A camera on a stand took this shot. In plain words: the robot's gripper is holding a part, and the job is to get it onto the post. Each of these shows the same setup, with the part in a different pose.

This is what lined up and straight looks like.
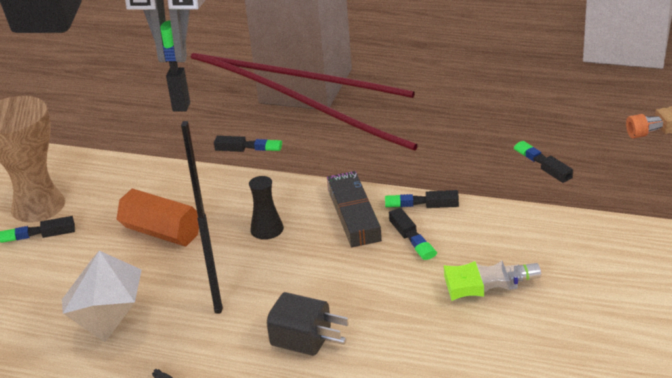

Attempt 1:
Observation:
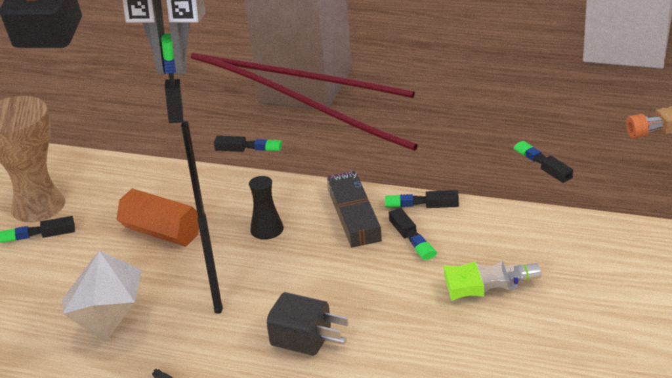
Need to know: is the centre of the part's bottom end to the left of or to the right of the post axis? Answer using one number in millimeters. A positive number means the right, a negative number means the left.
-4.4
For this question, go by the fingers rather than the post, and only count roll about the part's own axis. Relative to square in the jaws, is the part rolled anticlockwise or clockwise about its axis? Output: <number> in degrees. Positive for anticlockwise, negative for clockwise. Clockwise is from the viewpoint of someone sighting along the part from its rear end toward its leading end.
13.6
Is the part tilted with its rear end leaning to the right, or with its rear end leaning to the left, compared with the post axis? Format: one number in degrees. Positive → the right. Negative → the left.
3.7
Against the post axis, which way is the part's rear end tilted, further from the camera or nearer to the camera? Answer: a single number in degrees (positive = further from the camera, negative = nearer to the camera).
-1.2
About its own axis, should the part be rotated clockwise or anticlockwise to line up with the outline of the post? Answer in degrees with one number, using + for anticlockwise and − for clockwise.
-13.6
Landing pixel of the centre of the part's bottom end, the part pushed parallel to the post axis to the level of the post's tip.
(176, 122)

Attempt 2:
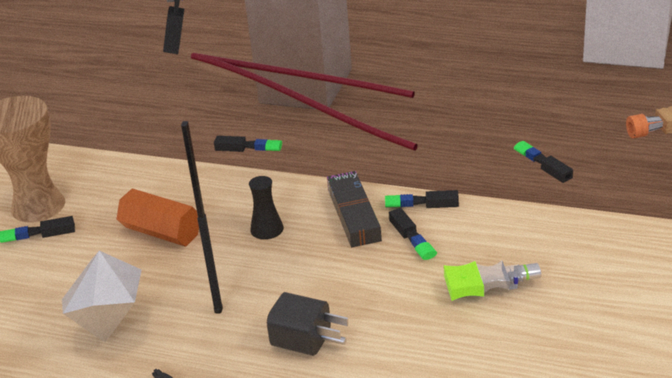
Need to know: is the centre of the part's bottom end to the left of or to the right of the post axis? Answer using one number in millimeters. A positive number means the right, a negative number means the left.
0.2
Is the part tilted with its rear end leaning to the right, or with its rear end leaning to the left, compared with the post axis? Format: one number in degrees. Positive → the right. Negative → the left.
15.2
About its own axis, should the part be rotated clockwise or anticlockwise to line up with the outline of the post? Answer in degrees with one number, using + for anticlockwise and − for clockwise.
-9.2
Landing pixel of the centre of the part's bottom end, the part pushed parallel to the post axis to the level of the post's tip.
(185, 125)

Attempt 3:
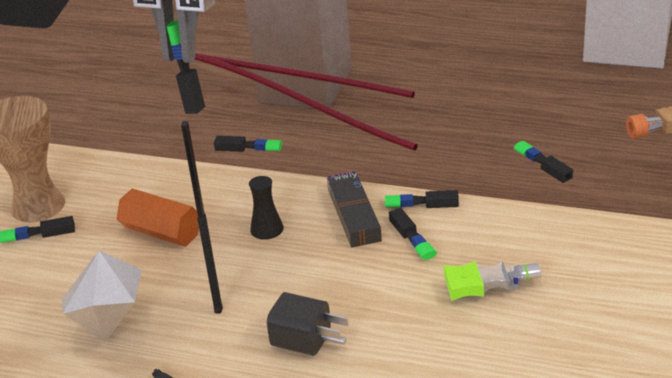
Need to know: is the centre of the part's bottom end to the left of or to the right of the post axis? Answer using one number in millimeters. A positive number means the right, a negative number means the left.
7.7
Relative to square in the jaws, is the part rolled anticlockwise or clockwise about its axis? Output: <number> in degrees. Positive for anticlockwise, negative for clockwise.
-4.7
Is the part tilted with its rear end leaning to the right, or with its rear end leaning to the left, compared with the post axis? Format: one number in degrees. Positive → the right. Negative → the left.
-3.8
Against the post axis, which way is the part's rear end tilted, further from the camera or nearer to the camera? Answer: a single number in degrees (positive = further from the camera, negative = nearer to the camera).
11.3
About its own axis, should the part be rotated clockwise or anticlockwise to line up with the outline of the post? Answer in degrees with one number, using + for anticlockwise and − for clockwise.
13.2
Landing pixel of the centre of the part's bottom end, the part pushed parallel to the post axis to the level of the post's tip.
(197, 124)

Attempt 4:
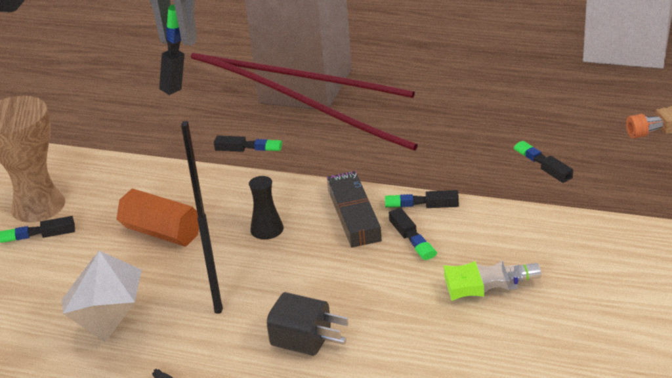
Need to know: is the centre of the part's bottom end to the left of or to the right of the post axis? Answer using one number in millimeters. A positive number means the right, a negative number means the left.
-4.6
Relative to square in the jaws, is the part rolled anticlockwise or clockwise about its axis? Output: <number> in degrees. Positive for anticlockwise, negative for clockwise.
-12.9
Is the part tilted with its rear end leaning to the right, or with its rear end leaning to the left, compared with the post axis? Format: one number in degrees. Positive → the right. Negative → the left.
12.8
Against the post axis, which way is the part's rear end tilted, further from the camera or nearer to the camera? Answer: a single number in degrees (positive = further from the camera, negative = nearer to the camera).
-3.4
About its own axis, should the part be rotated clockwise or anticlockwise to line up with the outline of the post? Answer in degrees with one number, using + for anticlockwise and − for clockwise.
30.5
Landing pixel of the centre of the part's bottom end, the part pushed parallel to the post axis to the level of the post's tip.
(177, 126)

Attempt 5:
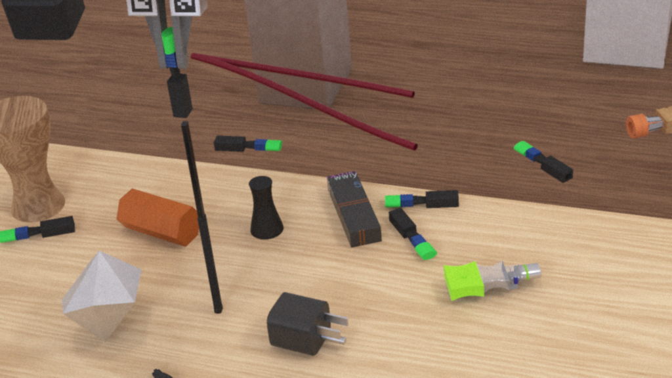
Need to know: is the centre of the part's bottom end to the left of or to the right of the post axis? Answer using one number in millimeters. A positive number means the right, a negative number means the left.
0.3
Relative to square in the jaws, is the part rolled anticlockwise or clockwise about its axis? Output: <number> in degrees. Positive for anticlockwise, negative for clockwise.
-8.1
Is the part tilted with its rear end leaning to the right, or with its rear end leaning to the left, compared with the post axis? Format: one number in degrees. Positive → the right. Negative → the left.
0.0
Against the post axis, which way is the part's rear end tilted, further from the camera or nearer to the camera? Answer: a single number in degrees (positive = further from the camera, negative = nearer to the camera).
0.0
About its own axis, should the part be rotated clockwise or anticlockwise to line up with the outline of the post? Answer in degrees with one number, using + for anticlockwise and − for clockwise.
8.1
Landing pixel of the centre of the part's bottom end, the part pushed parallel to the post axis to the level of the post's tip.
(185, 125)

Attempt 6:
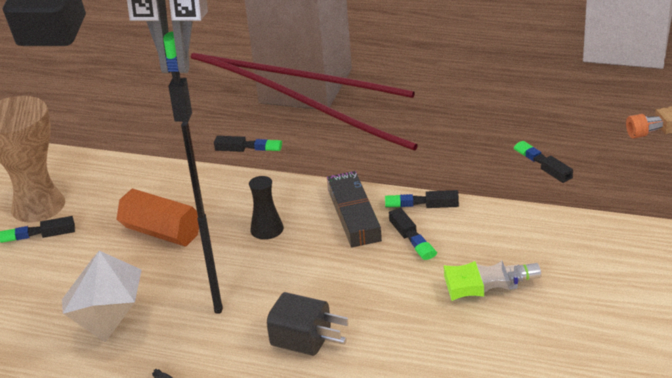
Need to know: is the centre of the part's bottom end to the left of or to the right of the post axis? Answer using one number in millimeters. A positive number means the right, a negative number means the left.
0.0
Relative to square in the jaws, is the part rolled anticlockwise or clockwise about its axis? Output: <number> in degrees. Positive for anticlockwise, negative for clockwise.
0.0
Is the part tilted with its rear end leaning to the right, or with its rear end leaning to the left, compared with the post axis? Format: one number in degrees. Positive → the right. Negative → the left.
0.6
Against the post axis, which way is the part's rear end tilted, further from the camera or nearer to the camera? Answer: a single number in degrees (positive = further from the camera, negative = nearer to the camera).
0.2
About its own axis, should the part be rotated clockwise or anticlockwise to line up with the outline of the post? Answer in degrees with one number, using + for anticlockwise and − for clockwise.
0.0
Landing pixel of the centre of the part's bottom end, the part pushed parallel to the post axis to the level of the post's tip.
(184, 123)
